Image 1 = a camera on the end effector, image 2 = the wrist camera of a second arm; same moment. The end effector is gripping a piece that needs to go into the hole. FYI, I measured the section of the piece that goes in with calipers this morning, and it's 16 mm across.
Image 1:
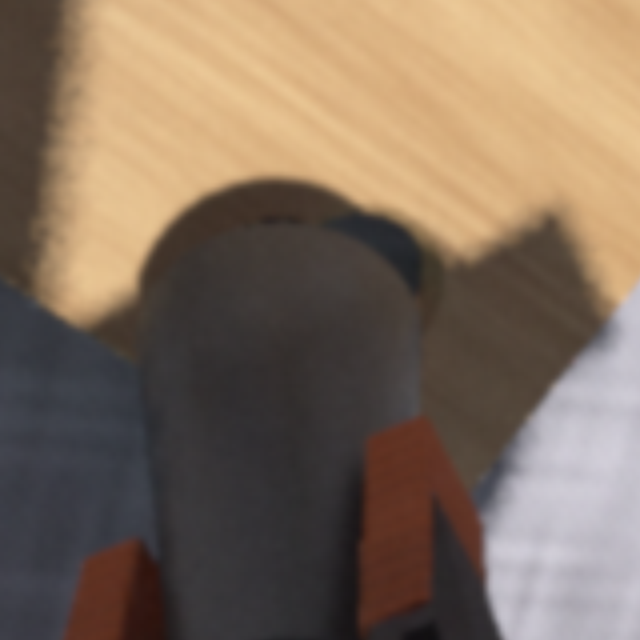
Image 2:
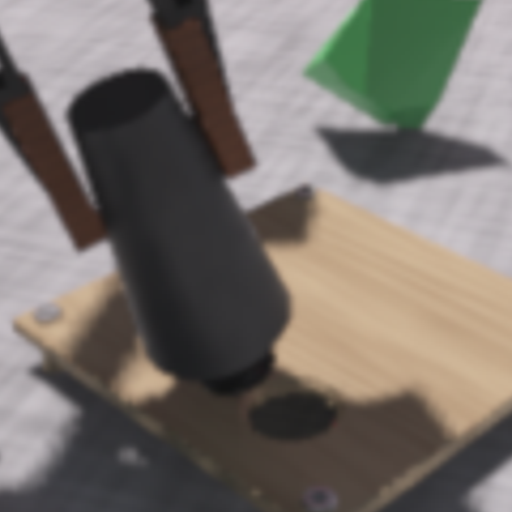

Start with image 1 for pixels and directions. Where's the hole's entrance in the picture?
(359, 289)

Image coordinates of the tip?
(277, 278)

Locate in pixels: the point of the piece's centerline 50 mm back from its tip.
(286, 604)

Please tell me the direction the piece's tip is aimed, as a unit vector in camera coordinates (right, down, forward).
[-0.07, -0.42, 0.90]

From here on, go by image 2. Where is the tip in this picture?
(239, 368)

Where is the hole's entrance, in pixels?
(292, 406)

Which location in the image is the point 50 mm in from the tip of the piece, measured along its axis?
(147, 164)

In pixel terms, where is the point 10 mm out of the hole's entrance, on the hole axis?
(291, 364)

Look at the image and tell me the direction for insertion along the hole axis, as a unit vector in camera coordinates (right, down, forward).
[-0.01, 0.87, 0.49]

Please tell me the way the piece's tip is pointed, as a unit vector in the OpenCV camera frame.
[0.23, 0.76, 0.61]

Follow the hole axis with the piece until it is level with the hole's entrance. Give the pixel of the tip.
(240, 389)

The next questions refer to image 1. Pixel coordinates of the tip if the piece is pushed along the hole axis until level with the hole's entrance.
(265, 260)

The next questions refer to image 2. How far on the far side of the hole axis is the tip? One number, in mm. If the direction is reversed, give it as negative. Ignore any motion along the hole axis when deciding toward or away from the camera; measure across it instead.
6

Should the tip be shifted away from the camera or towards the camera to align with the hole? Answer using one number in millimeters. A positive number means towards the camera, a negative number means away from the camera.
6

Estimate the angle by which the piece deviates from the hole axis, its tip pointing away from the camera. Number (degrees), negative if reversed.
8

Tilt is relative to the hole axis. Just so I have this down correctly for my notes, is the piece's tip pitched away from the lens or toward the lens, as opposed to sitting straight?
Away

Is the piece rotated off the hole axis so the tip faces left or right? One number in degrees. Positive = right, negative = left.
15

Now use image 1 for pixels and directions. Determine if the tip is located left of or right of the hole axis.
left

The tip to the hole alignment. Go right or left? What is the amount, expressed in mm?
right, 11 mm

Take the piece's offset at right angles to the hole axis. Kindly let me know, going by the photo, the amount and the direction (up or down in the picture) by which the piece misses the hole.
Up, 5 mm

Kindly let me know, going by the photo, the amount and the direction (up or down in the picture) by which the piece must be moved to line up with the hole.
Down, 5 mm
